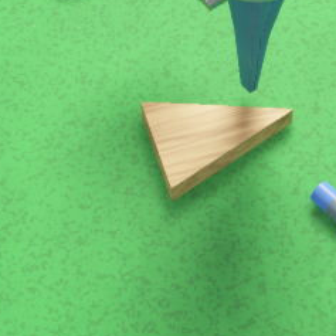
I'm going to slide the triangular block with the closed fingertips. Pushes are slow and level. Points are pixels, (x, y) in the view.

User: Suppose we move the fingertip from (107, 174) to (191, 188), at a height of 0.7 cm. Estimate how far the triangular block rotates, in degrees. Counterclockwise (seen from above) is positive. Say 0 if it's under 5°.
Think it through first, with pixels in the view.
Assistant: In the view, it goes mostly right.
The center of mass is at (202, 138).
The push's line passes below the center of mass.
Pushing right, below the center of mass, turns it counterclockwise.
Answer: 21
